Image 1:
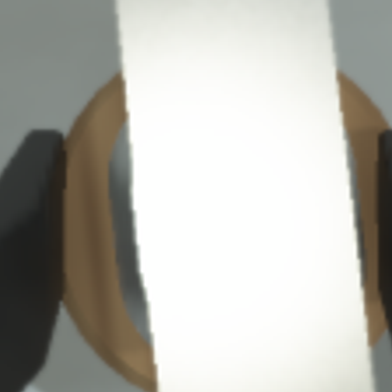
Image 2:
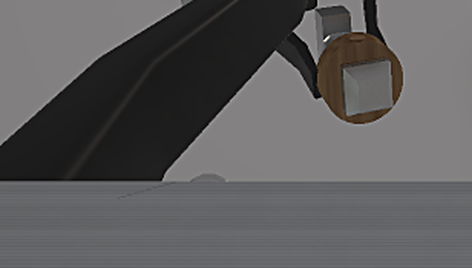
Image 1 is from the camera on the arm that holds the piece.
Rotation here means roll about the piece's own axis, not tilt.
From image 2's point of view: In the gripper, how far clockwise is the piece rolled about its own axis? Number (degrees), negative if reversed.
6
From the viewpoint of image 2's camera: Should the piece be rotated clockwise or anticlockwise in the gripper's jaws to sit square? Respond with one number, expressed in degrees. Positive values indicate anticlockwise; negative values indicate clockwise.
6
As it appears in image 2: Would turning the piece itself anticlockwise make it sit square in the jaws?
Yes
